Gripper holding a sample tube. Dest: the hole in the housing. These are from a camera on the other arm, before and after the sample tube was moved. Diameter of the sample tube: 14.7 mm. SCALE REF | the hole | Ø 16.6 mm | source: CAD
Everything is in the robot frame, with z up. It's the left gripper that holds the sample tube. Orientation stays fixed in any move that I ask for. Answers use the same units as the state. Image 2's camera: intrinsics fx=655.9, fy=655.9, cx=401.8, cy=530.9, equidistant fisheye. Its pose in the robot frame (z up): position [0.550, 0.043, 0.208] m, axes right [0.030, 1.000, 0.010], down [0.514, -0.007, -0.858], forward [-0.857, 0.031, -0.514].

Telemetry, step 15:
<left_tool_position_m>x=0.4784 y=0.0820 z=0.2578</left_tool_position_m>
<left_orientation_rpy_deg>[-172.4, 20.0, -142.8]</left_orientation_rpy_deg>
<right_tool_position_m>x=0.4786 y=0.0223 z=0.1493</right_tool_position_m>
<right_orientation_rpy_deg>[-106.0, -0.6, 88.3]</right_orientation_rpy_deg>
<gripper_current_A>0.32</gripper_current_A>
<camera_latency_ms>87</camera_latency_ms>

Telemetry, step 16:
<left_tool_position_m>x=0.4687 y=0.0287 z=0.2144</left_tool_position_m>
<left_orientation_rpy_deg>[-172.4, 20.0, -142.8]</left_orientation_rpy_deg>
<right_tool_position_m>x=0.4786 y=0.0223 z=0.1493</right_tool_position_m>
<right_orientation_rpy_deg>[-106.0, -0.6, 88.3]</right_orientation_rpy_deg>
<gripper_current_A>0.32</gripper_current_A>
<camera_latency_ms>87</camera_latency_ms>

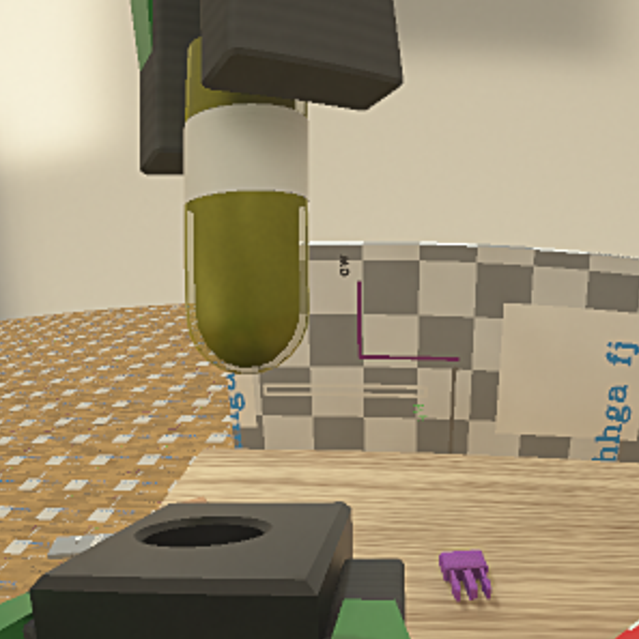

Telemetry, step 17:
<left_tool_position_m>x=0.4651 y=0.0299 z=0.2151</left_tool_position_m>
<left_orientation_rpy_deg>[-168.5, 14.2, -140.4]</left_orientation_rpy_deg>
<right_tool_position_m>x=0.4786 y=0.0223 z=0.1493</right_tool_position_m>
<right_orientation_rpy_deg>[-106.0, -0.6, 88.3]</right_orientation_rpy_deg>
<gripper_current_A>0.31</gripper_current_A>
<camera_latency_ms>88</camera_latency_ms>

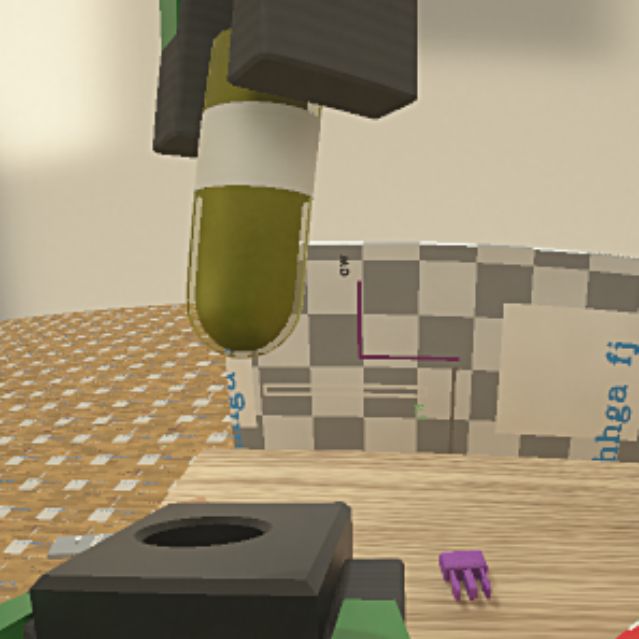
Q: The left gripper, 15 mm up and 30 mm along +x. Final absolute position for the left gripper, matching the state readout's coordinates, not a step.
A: x=0.4951 y=0.0299 z=0.2301
